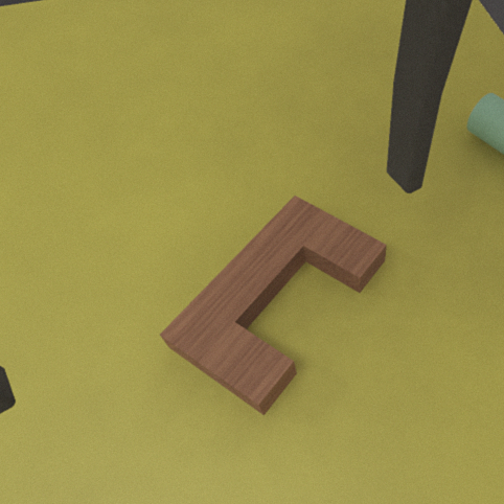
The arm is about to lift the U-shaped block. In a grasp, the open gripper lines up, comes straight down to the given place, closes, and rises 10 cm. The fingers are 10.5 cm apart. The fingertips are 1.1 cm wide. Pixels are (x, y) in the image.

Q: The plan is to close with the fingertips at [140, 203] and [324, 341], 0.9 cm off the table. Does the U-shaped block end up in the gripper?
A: Yes.
